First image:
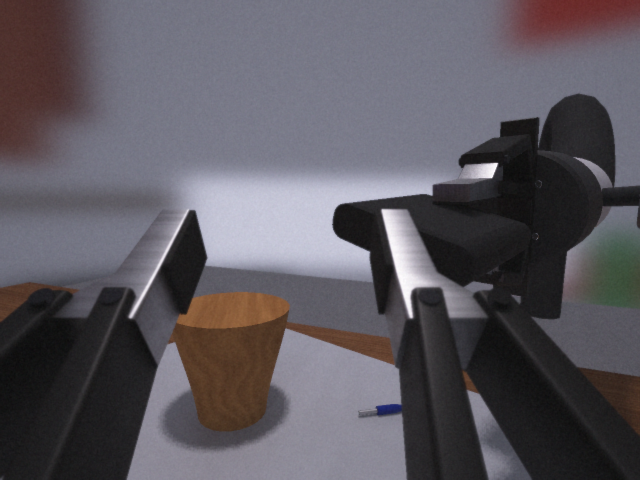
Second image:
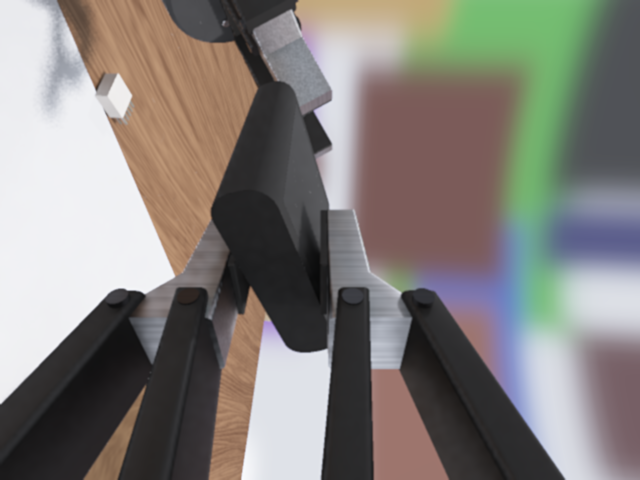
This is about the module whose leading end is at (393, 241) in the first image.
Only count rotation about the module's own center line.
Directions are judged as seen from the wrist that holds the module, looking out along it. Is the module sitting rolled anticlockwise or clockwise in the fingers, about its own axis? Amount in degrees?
Anticlockwise, 15°
